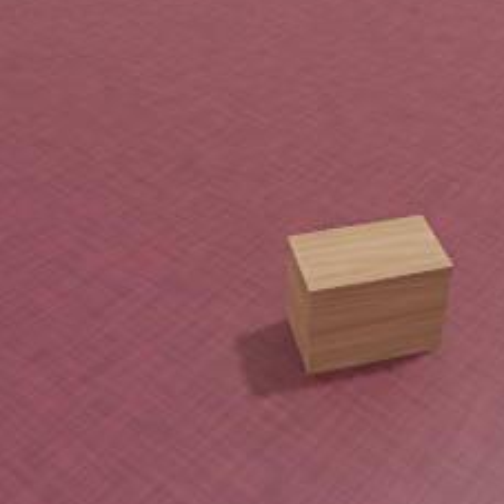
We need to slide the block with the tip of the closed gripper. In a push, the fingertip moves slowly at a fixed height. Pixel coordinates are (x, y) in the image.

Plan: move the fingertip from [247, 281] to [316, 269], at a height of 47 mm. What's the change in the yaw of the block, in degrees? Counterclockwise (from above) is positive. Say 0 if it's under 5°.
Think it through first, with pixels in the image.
In the image, it goes mostly right.
The center of mass is at [365, 293]. Projected to the push's height, it's at [368, 260].
The push's line passes through the center of mass.
Pushing right, through the center of mass, slides it with almost no turn.
Answer: 0
